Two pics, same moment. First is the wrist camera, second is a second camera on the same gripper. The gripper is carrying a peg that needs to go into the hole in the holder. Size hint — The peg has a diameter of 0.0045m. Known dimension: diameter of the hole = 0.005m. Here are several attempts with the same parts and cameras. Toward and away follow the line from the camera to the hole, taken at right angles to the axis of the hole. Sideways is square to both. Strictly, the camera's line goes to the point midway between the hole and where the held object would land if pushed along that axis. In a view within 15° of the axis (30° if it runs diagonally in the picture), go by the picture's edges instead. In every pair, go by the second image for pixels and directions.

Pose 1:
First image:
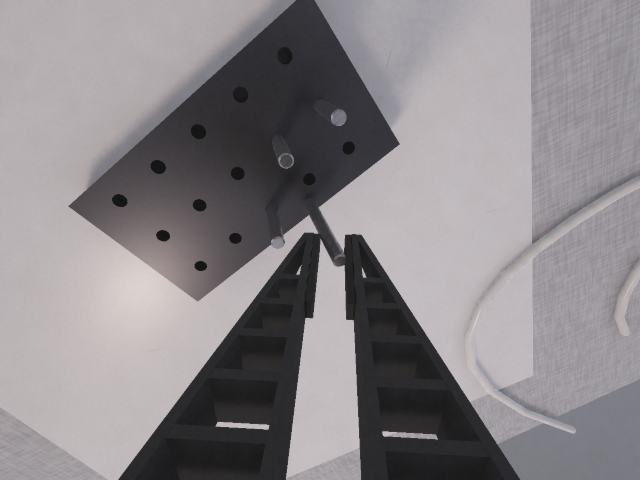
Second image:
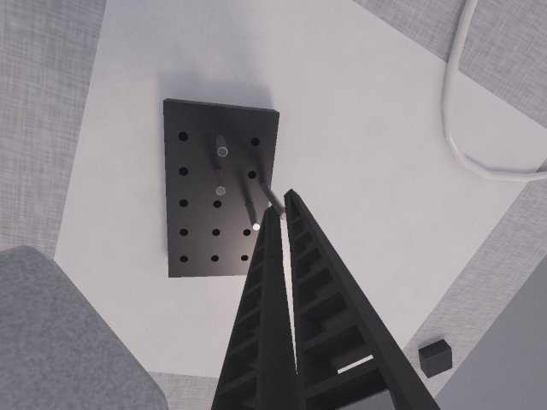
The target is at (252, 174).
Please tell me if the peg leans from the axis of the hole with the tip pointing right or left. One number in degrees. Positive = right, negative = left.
-4
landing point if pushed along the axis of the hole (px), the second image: (263, 184)

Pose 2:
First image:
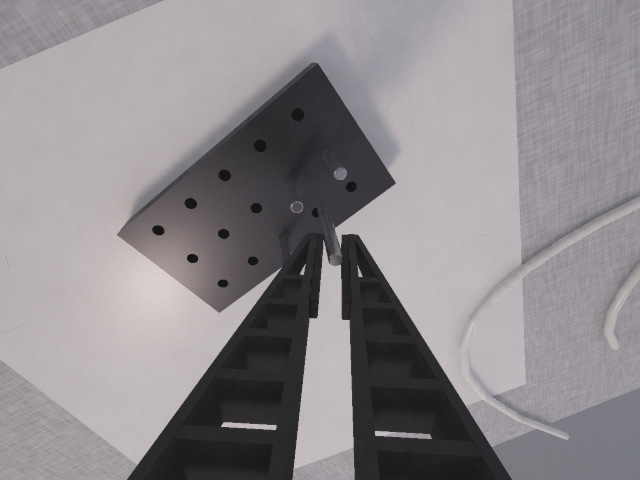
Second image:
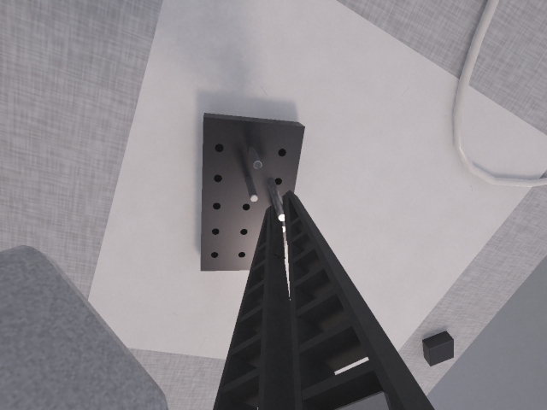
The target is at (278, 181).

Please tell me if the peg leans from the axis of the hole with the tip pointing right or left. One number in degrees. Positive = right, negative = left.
+3

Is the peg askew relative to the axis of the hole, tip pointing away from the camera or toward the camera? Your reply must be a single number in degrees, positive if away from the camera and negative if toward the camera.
-1
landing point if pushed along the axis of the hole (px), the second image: (266, 172)

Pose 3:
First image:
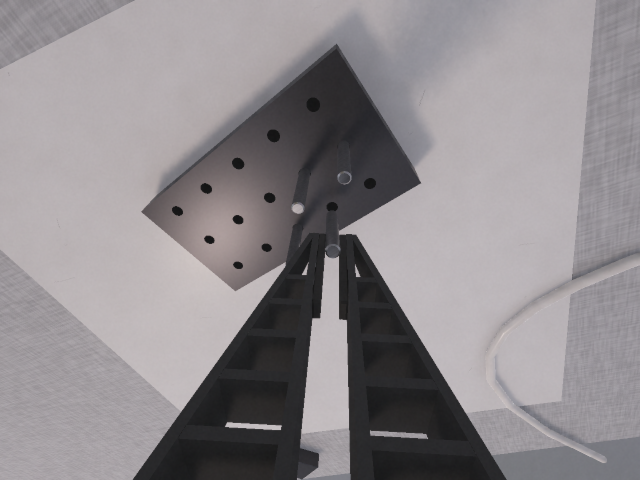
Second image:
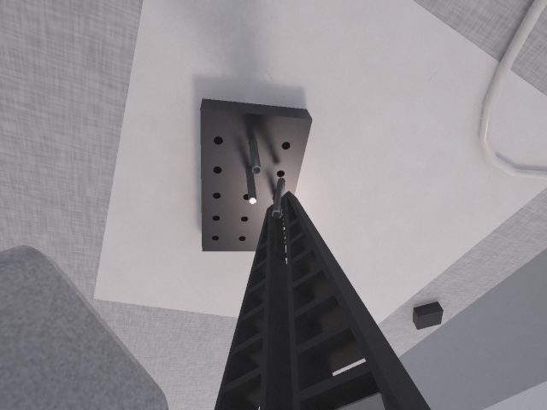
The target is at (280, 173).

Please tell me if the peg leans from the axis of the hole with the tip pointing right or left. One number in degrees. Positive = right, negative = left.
+8

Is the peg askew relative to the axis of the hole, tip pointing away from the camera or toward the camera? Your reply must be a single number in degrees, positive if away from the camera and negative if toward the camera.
+15
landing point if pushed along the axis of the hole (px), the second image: (279, 172)

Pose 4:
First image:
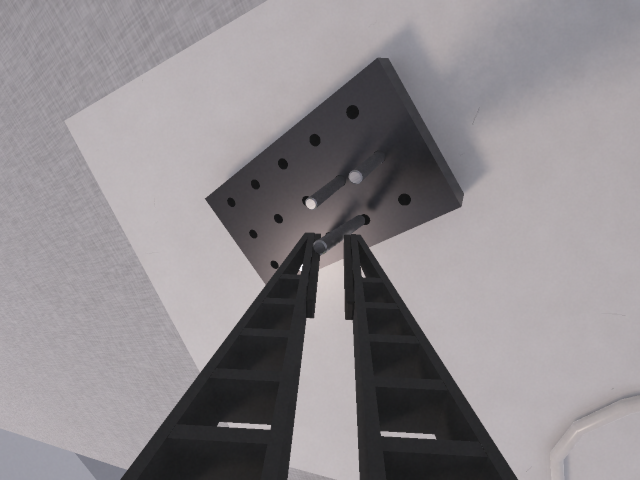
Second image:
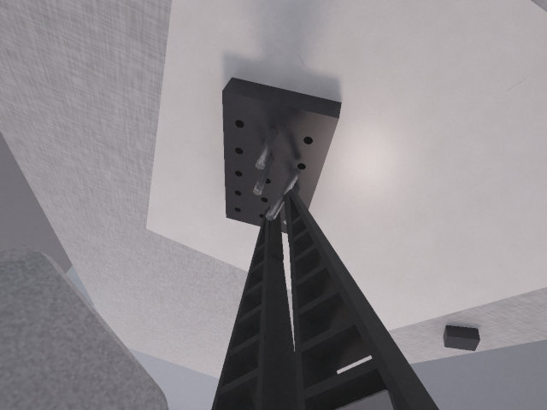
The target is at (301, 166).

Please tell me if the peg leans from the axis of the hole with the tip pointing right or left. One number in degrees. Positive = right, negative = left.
+9

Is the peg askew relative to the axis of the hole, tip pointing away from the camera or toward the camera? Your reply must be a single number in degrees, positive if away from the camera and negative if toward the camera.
+7
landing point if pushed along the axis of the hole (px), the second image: (298, 164)

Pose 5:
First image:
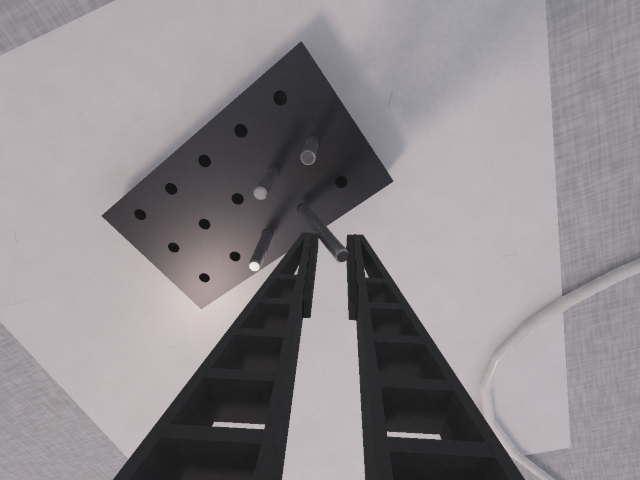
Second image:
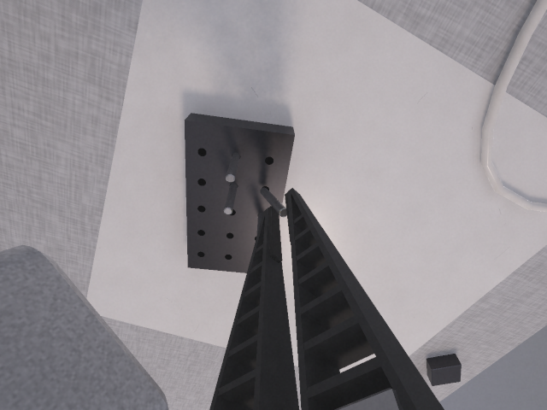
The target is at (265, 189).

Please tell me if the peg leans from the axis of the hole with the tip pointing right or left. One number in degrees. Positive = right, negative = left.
-14

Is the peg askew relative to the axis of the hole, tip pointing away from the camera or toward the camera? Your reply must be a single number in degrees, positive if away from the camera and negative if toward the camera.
+15
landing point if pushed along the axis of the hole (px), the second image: (263, 188)
